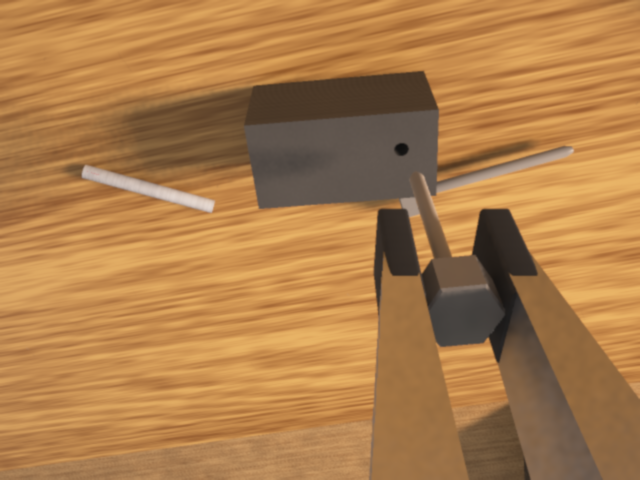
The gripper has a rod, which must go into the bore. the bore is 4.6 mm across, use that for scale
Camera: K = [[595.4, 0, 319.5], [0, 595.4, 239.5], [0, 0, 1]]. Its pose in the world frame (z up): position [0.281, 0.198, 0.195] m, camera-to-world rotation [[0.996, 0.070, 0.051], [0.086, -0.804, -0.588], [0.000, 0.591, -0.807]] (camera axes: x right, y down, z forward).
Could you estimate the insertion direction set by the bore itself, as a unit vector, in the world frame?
[0.00, 0.00, -1.00]

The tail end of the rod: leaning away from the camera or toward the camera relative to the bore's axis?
toward

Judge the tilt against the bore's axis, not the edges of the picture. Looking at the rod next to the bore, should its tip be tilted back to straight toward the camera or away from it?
Its tip should be tilted back toward the camera.

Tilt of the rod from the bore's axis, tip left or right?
left

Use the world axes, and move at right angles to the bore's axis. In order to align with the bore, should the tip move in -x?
yes

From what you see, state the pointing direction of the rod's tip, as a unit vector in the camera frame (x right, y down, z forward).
[-0.02, -0.54, 0.84]

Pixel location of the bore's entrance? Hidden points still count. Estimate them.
(401, 149)

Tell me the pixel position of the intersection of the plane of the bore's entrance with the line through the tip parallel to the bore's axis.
(408, 149)

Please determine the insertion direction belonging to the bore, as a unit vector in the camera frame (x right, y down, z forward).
[0.00, -0.59, 0.81]

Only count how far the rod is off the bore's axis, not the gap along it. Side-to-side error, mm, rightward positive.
2.2 mm

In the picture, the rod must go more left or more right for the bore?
More left

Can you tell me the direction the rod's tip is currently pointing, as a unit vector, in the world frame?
[-0.01, -0.06, -1.00]

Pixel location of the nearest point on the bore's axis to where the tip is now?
(407, 175)

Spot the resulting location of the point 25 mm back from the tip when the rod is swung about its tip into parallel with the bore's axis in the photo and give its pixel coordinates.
(428, 225)

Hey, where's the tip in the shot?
(415, 175)

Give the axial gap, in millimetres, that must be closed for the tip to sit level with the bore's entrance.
16.0 mm

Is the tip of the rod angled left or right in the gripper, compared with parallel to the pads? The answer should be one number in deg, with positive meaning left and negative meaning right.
1
